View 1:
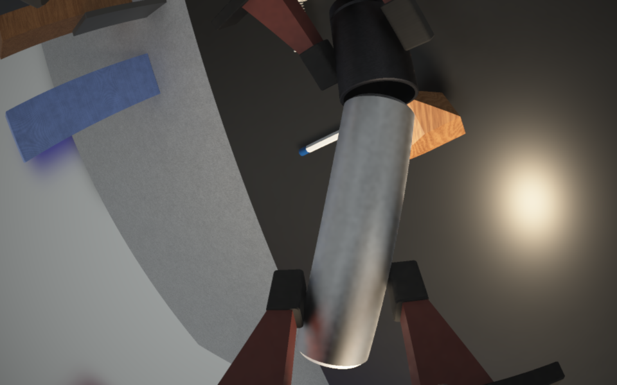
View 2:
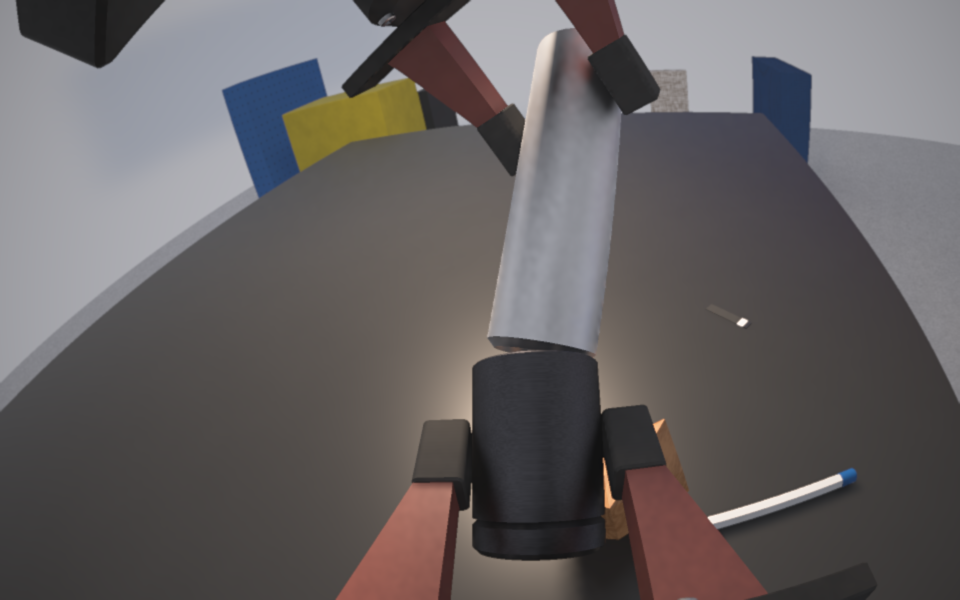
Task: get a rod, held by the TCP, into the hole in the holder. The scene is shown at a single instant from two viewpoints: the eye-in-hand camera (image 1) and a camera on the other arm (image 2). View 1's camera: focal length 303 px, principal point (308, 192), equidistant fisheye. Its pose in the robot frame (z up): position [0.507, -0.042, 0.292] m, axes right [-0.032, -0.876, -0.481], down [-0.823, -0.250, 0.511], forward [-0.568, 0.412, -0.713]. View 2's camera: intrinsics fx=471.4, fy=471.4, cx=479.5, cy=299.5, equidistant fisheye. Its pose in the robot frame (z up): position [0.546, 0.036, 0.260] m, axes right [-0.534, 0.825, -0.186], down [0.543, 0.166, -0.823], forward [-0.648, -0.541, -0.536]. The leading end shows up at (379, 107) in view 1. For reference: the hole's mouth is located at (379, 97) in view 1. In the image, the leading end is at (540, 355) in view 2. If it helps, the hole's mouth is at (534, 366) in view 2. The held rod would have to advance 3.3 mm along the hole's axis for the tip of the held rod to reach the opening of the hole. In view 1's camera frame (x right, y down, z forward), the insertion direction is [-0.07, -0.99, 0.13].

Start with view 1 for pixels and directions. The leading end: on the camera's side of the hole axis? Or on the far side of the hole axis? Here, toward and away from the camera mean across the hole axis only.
Far side
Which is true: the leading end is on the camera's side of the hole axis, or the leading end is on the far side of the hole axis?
Far side
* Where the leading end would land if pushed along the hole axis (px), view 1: (378, 100)
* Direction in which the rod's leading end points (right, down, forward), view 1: [0.20, -0.97, 0.10]
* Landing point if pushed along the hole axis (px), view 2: (540, 368)
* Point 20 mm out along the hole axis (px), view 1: (386, 147)
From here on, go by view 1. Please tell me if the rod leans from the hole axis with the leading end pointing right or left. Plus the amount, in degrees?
Right, 15°
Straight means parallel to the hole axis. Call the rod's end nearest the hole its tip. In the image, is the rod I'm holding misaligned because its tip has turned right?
Yes
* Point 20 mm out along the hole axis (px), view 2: (531, 291)
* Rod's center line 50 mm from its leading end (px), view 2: (566, 174)
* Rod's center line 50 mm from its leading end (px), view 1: (357, 237)
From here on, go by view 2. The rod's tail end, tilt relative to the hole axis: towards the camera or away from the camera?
Towards
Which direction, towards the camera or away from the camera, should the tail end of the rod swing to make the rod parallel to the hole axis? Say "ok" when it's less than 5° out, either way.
Away
